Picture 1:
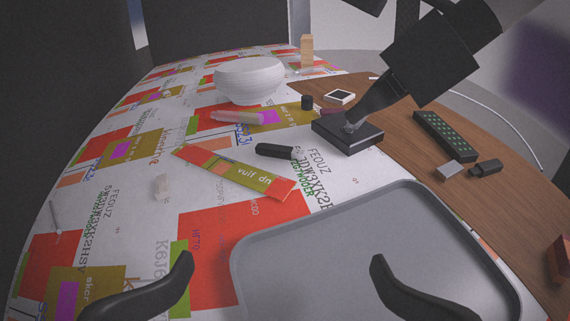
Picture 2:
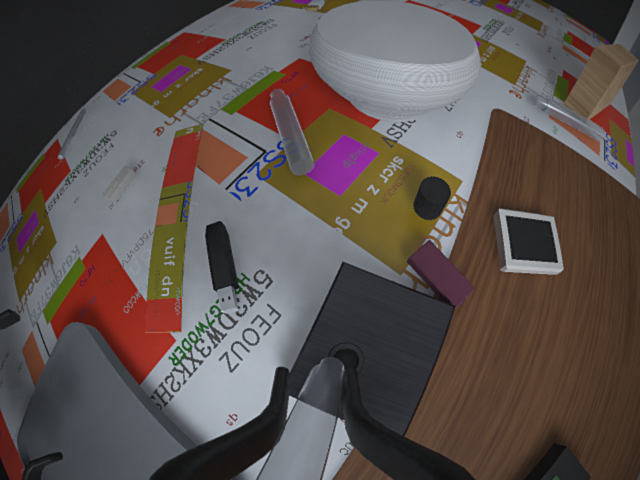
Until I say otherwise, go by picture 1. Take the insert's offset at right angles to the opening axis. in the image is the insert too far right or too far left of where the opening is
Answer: too far right
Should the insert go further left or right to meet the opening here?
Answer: left
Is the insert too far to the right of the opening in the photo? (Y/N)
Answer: Y
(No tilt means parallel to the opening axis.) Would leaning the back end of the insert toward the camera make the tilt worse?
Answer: Yes
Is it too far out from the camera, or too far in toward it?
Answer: Too far in toward the camera, 6.5 mm.
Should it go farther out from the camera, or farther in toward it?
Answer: Farther out from the camera, 6.5 mm.
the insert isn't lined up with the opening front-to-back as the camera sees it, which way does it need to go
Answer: back, away from the camera
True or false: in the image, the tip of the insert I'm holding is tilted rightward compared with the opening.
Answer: False
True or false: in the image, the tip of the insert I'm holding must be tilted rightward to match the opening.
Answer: True
